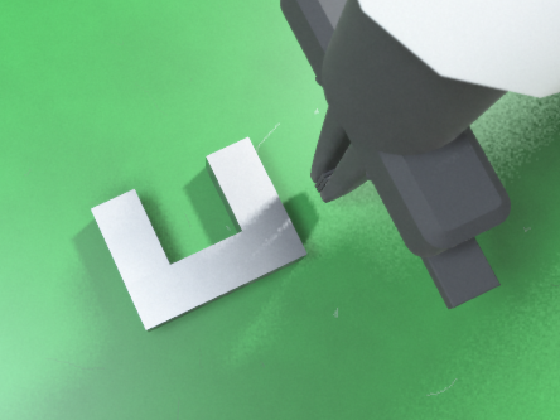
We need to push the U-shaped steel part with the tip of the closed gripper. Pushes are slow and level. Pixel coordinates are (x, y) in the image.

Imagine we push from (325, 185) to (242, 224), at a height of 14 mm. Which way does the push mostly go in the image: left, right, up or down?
left

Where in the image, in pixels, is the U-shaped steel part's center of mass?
(202, 243)

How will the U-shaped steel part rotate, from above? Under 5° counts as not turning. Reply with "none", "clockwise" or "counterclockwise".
none
